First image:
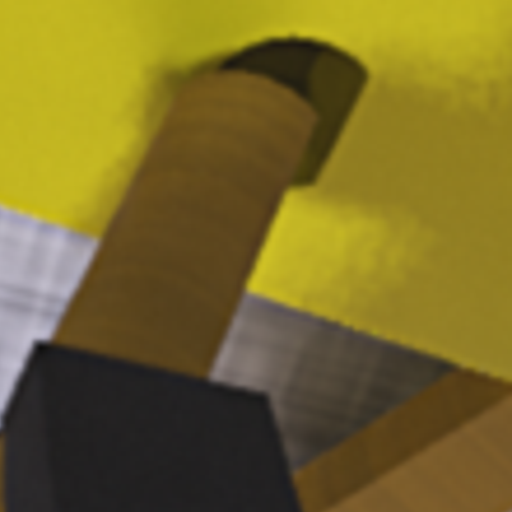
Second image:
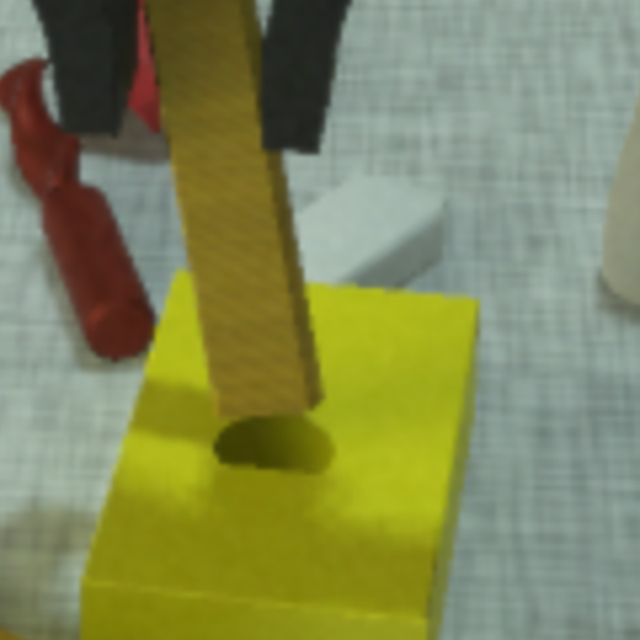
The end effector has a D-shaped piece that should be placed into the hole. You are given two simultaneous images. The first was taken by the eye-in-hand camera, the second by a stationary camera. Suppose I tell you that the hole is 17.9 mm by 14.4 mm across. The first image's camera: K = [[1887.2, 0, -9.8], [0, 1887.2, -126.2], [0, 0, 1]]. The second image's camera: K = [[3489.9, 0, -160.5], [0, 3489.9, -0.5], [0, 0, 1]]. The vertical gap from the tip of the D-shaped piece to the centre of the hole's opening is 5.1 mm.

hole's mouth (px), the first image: (291, 113)
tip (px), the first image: (248, 140)
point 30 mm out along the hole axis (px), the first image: (300, 309)
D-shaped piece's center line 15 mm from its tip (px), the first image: (201, 243)
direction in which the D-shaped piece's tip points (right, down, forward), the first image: [0.39, -0.52, 0.76]
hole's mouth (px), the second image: (274, 448)
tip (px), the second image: (269, 404)
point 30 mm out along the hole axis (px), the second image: (277, 277)
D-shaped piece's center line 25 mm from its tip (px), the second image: (241, 244)
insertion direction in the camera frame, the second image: [0.04, 0.89, 0.46]
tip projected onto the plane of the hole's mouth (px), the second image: (269, 432)
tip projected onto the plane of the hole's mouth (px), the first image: (247, 111)
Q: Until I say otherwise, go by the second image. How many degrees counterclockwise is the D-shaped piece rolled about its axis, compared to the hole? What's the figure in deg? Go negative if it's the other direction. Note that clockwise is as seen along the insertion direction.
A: 0
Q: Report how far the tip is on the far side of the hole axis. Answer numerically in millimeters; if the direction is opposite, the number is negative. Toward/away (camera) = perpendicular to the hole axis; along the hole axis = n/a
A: 4.2
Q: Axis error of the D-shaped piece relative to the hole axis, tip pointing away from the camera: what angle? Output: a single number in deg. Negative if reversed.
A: -15
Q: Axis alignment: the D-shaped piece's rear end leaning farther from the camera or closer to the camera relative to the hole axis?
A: farther
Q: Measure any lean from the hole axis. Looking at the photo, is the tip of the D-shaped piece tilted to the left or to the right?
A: To the right.
